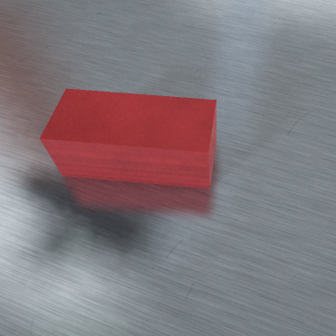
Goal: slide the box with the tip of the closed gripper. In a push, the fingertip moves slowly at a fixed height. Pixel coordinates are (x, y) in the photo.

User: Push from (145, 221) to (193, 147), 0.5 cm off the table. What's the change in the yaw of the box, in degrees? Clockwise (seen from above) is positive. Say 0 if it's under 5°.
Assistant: -44
